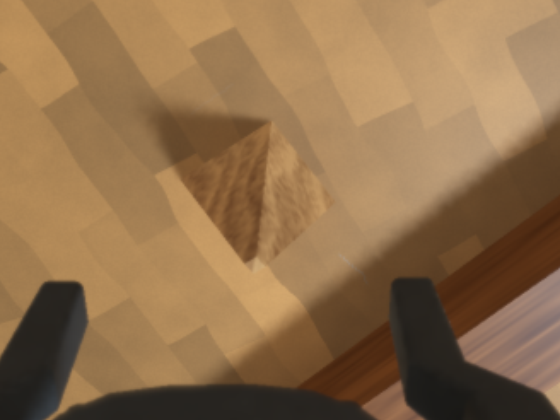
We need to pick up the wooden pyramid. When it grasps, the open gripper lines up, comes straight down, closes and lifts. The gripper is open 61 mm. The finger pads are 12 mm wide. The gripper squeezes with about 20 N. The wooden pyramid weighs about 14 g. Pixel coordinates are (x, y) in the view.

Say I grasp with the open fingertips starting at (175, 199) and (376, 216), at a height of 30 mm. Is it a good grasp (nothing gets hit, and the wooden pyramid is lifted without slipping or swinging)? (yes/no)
no
